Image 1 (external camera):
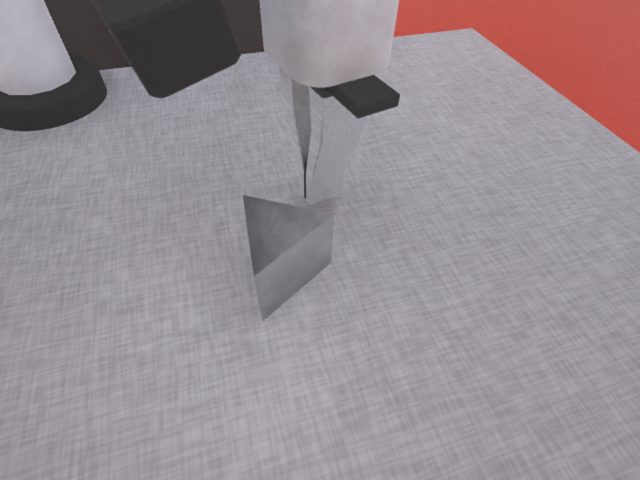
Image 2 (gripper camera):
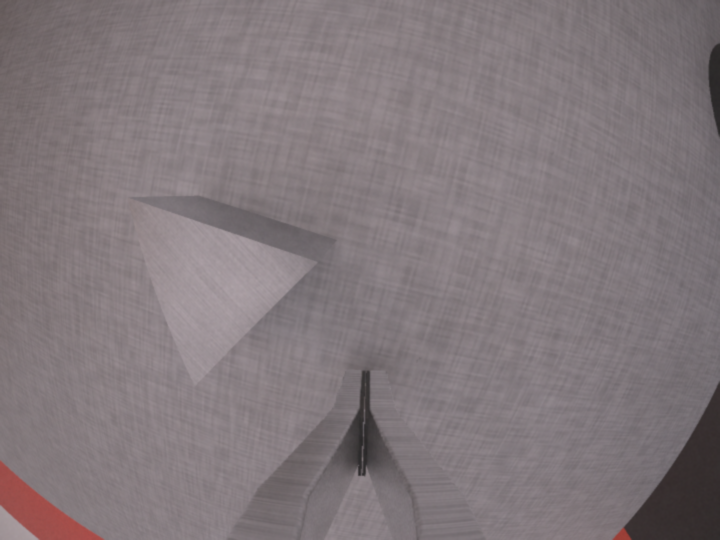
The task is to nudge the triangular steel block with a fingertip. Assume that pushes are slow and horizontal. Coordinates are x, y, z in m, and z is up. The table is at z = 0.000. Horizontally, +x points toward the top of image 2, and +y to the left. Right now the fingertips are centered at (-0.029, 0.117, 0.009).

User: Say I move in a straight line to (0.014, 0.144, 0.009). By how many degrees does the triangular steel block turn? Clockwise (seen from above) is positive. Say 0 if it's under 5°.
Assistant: -21
